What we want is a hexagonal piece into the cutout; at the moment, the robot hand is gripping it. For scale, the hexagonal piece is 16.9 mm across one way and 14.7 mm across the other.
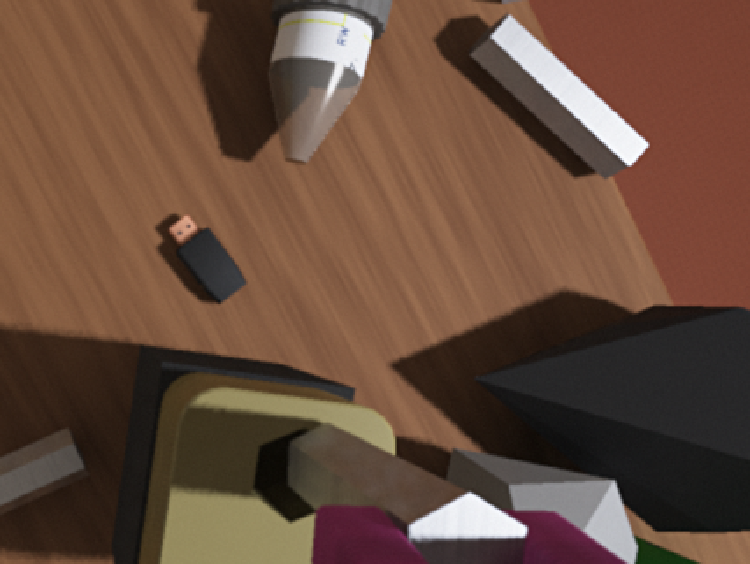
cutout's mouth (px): (297, 475)
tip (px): (325, 464)
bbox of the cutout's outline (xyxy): [252, 429, 342, 521]
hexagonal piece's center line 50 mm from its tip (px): (435, 538)
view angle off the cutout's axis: 19 deg
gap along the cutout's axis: 2 mm
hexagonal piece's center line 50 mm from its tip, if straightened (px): (434, 538)
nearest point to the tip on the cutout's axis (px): (299, 477)

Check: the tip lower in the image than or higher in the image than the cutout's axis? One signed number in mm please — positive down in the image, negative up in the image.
-3

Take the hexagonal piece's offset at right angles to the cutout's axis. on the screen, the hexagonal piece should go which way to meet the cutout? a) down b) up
a

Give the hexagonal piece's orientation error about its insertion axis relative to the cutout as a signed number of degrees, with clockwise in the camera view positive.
-6°

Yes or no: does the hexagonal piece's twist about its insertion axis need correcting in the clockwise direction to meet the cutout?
Yes
